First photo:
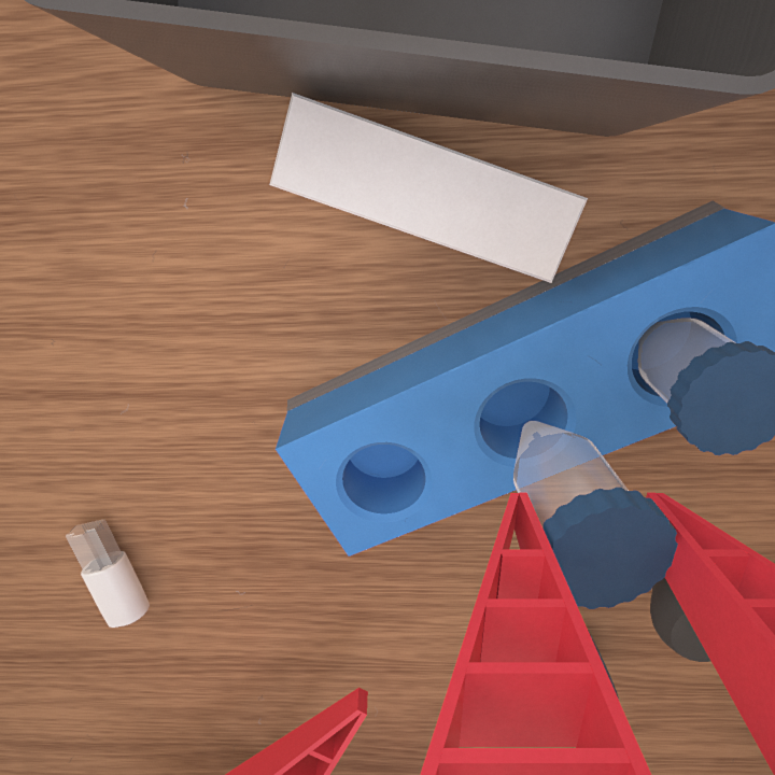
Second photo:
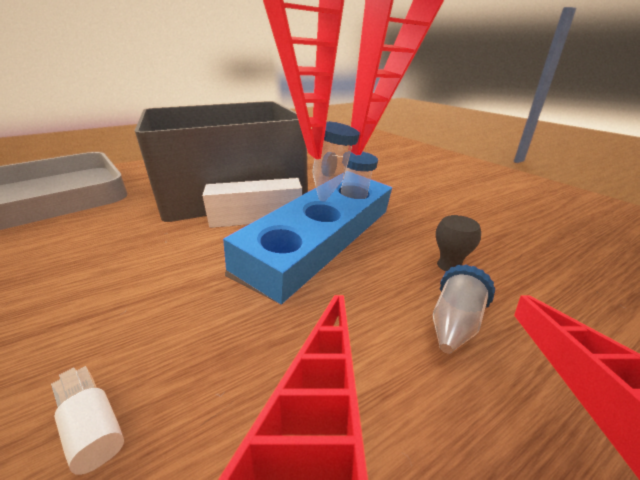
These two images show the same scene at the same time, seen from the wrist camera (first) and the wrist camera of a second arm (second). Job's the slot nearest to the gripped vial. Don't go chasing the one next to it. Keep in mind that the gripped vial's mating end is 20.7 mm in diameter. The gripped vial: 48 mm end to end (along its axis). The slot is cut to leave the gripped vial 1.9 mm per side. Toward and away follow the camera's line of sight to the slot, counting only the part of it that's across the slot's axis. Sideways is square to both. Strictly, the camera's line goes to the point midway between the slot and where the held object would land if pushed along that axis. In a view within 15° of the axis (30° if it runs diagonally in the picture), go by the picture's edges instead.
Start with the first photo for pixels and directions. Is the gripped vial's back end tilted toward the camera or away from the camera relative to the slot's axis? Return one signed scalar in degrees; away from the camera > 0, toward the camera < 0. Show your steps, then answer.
Leading end at (531, 429)
30 mm back along its center line: (575, 501)
If it were straight, that would be at (564, 497)
The difference has a component of 7.7 px away from the camera
At about 3.71 px/mm, that's 7.7 / 3.71 = 2.1 mm
Its back end leans asin(2.1 / 30) = 4° that way, so its leading end points toward the camera
=> 4
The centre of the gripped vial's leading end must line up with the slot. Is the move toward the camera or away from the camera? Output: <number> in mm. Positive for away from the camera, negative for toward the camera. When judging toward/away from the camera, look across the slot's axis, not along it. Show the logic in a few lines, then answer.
The first photo: leading end at (531, 429), slot at (524, 424)
The second photo: leading end at (322, 199), slot at (323, 210)
Let g be the gap along the axis, d the offset away from the first photo's camera, and s the offset to the right in the first photo
s ≈ 1.2 mm
In the first photo it looks 1.8 mm out along the axis: 0.53 g + 0.85 d - 0.01 s = 1.8
In the second photo it looks 7.4 mm out along the axis: 0.86 g - 0.25 d + 0.44 s = 7.4
Solving: g = 7.3 mm, d = -2.4 mm
=> 2.4
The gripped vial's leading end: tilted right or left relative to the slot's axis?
left
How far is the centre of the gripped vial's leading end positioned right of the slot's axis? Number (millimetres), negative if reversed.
1.2
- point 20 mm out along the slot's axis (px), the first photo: (543, 464)
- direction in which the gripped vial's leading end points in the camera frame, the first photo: [-0.08, -0.46, 0.88]
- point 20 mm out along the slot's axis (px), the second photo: (326, 184)
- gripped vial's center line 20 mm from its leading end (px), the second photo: (328, 172)
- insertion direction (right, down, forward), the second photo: [-0.10, 0.81, 0.58]
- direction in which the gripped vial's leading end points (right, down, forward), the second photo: [-0.19, 0.80, 0.56]
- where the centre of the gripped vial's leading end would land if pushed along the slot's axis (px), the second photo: (321, 209)
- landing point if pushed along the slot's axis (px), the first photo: (525, 416)
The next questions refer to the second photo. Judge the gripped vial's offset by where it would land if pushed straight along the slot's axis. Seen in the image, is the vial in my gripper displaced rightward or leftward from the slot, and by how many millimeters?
Leftward, 1.5 mm
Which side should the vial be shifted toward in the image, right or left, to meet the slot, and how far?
Right, 1.5 mm
